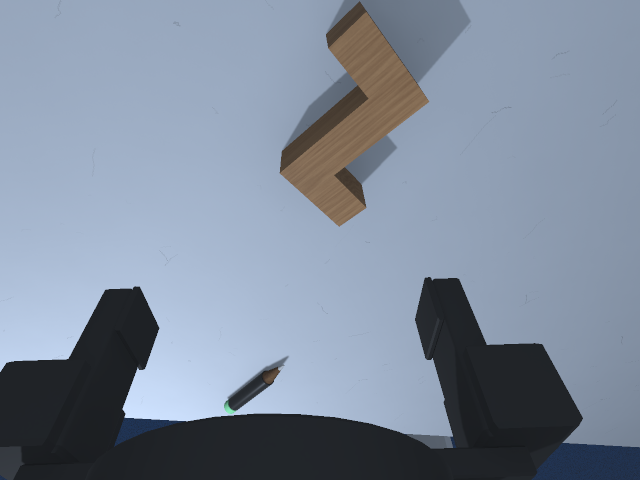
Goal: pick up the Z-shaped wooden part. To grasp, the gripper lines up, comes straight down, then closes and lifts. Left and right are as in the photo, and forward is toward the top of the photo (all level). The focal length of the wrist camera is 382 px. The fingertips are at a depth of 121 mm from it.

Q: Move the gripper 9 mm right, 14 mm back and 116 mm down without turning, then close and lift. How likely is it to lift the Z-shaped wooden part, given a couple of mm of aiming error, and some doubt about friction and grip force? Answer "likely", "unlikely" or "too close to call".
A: likely
